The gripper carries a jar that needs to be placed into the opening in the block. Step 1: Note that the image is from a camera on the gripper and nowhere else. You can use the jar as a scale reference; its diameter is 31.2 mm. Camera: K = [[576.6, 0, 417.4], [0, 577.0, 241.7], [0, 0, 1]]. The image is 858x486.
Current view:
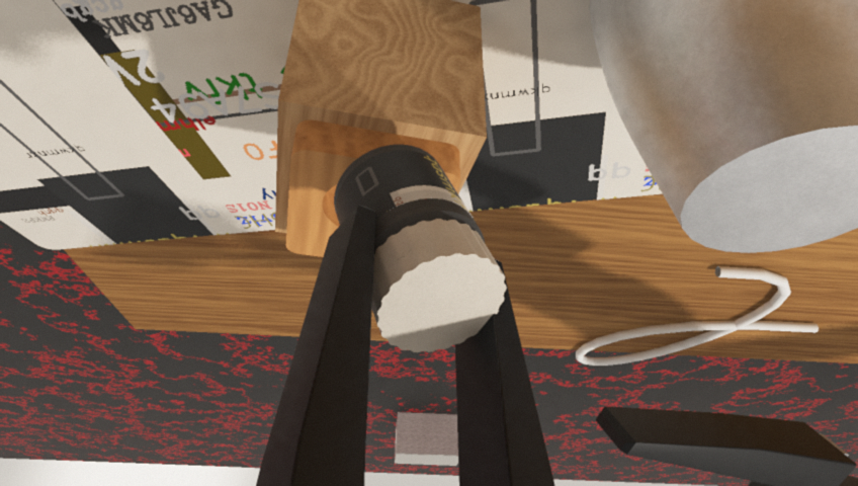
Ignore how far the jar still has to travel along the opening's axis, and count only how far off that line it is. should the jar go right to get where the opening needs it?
no
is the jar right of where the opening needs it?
yes
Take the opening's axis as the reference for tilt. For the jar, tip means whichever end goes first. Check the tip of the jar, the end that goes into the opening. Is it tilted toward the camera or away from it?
Away from it
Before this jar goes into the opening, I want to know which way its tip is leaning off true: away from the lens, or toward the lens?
Away from the lens
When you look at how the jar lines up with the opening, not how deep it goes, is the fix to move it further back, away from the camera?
Yes
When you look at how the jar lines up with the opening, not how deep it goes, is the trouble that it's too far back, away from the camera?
No
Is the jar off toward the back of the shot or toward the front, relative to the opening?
Toward the front
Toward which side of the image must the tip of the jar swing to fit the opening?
Right
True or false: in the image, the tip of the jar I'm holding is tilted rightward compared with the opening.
False
